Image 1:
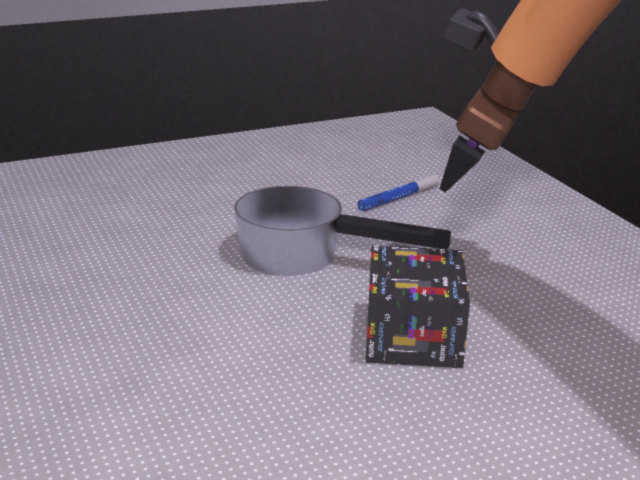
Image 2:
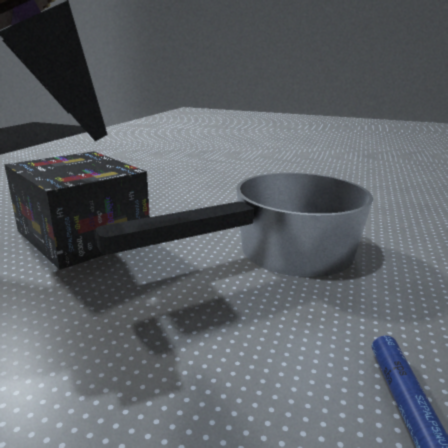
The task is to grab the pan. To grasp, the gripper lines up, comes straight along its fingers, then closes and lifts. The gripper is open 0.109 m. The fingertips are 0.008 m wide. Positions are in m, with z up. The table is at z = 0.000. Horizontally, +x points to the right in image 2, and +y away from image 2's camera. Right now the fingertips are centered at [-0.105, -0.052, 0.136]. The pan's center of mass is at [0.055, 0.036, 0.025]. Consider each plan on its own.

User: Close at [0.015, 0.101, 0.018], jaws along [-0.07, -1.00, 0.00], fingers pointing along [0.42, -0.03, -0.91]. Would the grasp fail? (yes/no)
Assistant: yes

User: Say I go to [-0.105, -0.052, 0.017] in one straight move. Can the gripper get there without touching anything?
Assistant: No

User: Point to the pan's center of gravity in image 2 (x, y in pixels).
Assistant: [291, 228]
